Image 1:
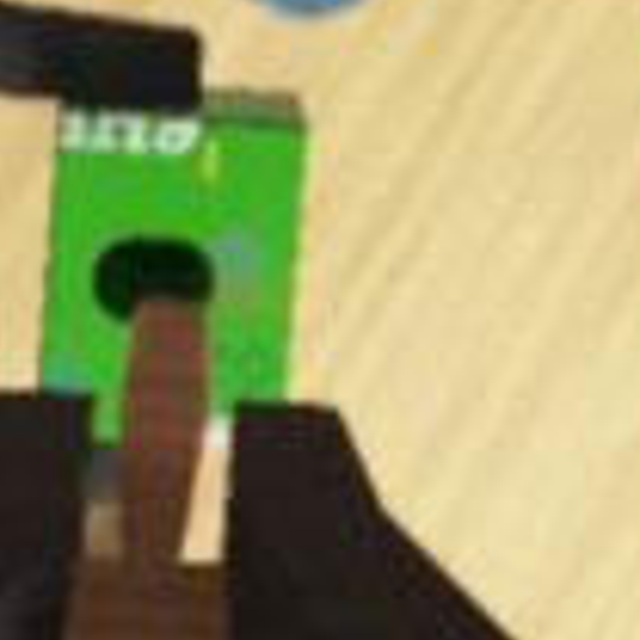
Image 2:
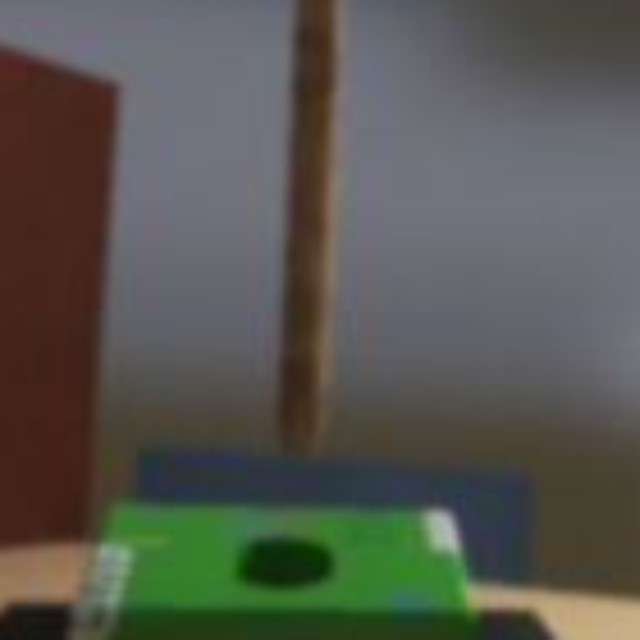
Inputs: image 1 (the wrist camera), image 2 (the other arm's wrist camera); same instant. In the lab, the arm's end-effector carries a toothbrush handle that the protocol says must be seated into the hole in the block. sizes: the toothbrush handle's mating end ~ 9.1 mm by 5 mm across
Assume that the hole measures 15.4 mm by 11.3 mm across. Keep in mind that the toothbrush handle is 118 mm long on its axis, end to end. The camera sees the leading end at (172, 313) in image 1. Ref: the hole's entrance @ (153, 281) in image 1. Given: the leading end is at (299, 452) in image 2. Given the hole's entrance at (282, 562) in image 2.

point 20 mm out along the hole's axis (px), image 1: (148, 317)
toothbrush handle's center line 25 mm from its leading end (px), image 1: (168, 365)
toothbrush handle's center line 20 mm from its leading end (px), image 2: (307, 274)
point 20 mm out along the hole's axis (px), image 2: (289, 385)
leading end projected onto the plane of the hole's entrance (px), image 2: (294, 553)
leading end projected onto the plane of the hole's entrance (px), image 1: (174, 293)

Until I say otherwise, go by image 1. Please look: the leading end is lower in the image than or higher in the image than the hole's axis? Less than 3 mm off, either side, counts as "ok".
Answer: ok

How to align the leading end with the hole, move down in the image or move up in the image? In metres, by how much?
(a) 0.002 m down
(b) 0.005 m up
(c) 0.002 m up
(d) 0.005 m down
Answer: c

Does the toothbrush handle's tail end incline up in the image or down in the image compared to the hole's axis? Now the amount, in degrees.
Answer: 0.0°

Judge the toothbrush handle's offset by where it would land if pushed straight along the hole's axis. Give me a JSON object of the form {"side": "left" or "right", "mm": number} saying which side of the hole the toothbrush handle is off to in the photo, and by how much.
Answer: {"side": "right", "mm": 3}

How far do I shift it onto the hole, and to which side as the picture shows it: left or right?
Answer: 3 mm to the left

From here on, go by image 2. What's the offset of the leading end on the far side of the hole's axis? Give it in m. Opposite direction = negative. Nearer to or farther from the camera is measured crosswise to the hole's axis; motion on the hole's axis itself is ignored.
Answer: 0.003

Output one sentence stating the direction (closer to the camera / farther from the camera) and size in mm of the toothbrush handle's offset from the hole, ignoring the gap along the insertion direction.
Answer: The toothbrush handle is 3 mm farther from the camera.
